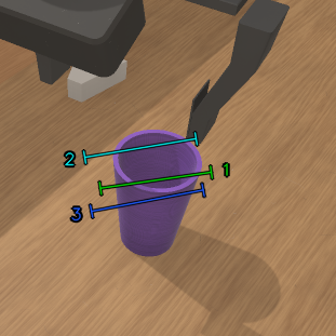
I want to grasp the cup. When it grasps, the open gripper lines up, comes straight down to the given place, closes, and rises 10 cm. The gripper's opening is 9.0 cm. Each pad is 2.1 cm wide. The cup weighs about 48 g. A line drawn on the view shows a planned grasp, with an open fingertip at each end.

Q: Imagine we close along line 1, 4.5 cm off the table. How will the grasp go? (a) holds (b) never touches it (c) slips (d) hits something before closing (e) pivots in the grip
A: a
